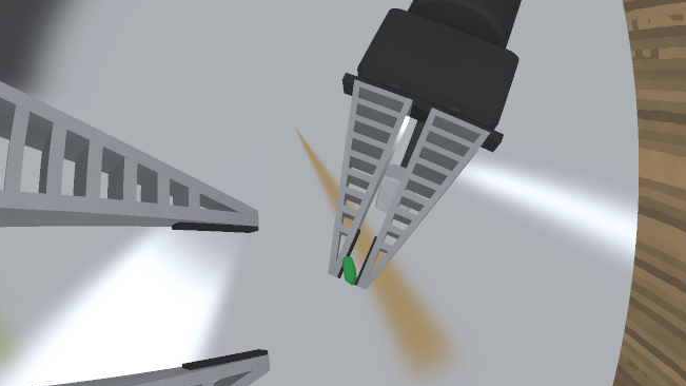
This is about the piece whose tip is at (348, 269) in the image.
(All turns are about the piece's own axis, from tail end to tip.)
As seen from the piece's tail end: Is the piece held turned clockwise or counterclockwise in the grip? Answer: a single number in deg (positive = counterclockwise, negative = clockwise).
-30

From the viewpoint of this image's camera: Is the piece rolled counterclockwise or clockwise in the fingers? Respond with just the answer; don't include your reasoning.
Counterclockwise

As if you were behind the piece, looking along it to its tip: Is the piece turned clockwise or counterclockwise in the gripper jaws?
Clockwise
